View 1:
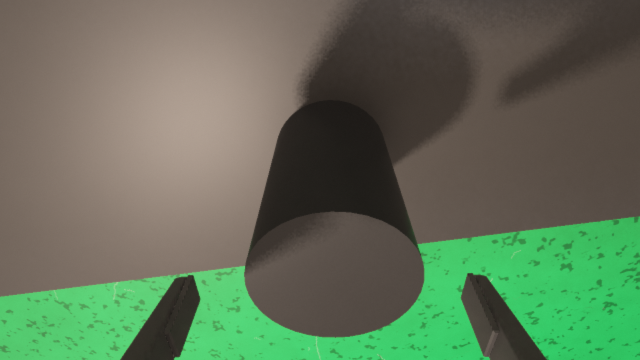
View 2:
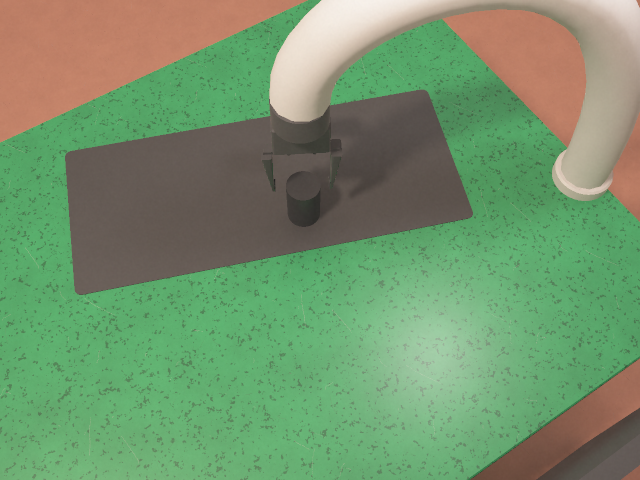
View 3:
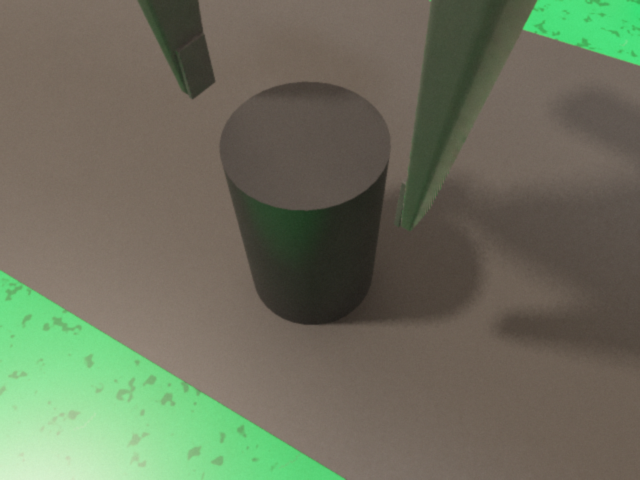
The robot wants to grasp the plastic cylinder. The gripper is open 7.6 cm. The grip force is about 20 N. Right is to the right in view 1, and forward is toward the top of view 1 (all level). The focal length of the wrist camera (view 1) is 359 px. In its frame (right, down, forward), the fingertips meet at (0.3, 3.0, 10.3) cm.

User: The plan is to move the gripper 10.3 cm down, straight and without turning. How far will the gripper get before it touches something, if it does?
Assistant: About 7.8 cm
